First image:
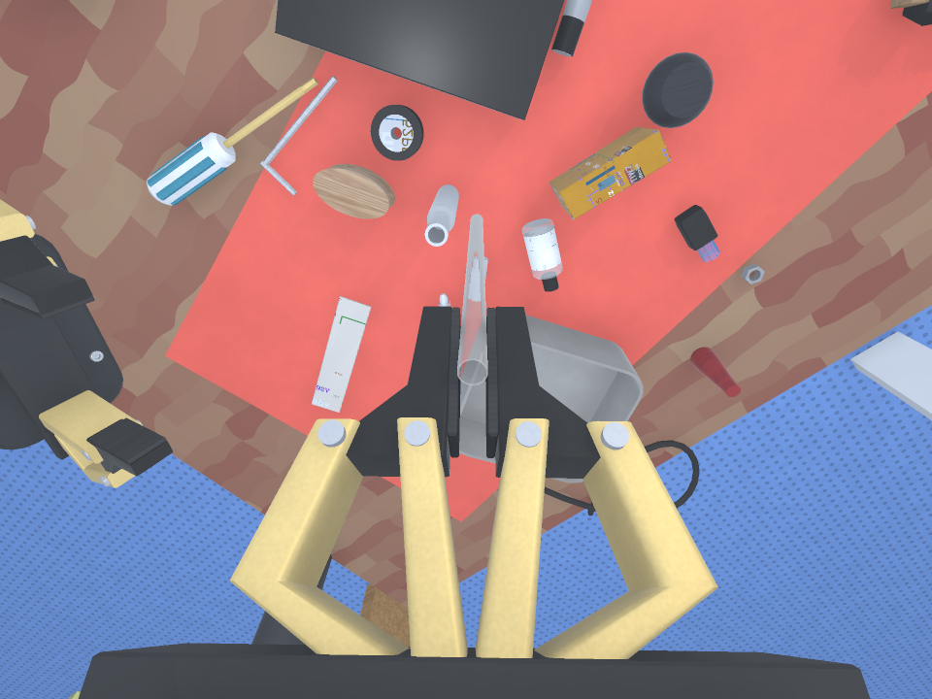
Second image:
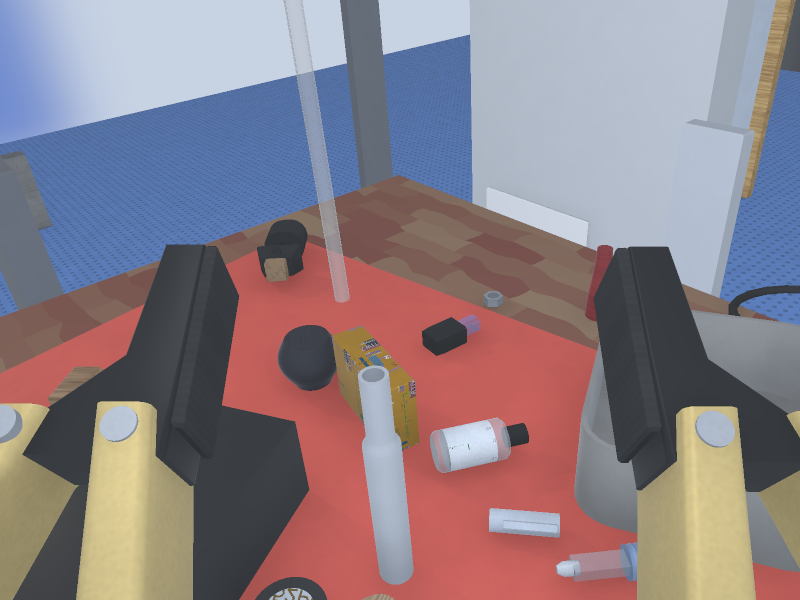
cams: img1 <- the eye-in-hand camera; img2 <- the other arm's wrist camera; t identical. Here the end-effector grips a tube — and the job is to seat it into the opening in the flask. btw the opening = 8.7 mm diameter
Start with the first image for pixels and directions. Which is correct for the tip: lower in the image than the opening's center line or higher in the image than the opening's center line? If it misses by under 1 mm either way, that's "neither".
higher

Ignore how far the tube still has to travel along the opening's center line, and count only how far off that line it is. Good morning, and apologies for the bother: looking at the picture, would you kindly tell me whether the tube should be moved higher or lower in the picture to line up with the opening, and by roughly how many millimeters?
Lower, by 12.2 mm

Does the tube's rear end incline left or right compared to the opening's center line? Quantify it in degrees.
left, 1 degree

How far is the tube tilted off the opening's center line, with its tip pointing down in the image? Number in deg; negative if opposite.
1

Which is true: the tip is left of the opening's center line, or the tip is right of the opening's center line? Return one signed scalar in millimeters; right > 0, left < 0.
20.5

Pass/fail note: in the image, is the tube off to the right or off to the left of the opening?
Off to the right
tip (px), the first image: (476, 220)
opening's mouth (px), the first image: (436, 235)
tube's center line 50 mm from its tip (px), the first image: (476, 247)
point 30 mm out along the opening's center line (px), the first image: (431, 251)
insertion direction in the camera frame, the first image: [0.02, -0.46, 0.89]
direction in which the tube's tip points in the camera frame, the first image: [0.03, -0.45, 0.89]
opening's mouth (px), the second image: (373, 374)
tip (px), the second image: (342, 298)
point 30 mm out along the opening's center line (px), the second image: (365, 308)
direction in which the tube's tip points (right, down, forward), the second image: [0.09, 0.84, 0.53]
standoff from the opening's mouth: 21.9 mm
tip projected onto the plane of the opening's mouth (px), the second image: (348, 344)
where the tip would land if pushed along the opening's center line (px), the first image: (476, 210)

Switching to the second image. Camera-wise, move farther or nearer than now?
Nearer

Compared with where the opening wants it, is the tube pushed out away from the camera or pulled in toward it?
Pushed out
